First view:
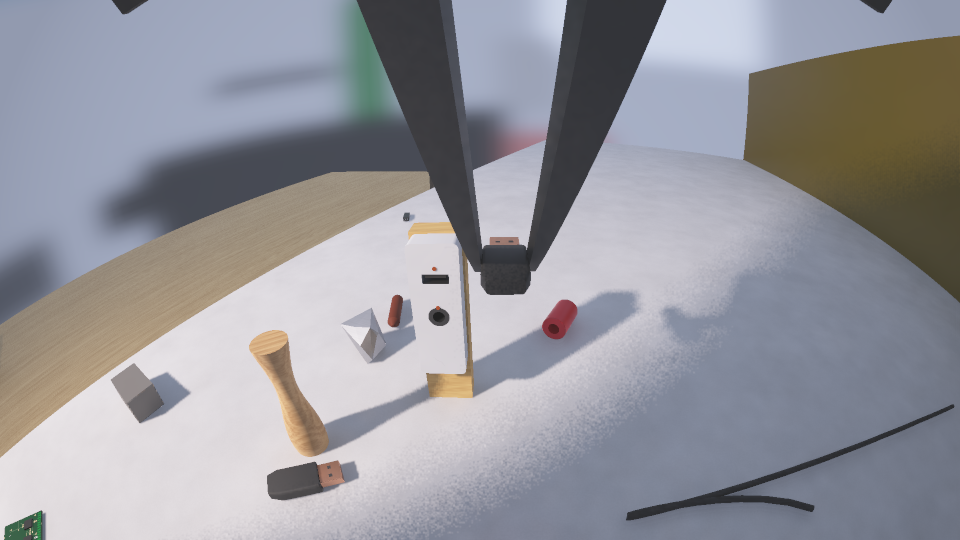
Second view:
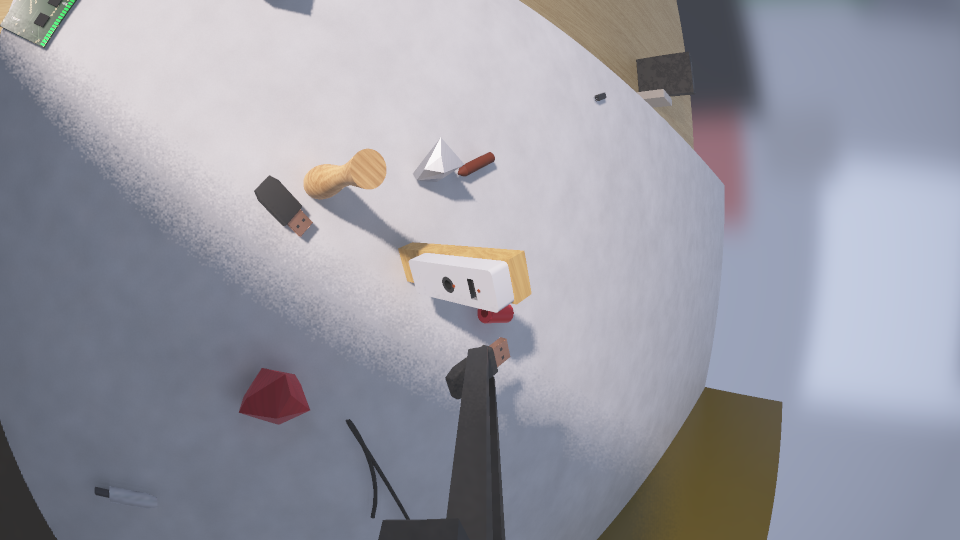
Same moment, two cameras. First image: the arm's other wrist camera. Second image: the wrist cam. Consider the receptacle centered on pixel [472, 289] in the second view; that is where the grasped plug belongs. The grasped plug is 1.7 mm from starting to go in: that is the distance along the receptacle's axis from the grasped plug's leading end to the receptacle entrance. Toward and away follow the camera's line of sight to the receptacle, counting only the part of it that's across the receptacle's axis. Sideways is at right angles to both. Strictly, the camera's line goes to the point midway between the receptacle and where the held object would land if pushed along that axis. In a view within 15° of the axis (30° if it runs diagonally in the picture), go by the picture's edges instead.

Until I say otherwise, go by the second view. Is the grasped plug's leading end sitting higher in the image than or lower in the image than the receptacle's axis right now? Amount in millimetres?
Lower, 35.8 mm
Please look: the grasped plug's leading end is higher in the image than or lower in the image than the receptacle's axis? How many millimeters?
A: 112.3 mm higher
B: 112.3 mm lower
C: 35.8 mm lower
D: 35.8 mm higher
C
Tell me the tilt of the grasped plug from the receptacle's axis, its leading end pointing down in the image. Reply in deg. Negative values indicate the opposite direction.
0
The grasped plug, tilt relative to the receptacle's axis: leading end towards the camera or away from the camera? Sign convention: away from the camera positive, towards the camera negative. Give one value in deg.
0
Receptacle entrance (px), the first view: [435, 279]
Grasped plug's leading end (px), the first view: [504, 241]
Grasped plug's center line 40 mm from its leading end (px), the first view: [505, 286]
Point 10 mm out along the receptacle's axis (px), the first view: [431, 289]
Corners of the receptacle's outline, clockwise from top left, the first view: [421, 274], [448, 274], [449, 284], [422, 284]
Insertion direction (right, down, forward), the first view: [0.04, -0.41, 0.91]
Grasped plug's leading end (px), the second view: [505, 346]
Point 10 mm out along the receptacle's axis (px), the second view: [459, 297]
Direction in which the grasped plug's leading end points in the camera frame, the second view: [0.67, -0.37, 0.64]
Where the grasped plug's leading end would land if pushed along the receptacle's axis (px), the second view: [507, 345]
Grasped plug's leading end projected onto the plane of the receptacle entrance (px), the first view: [504, 240]
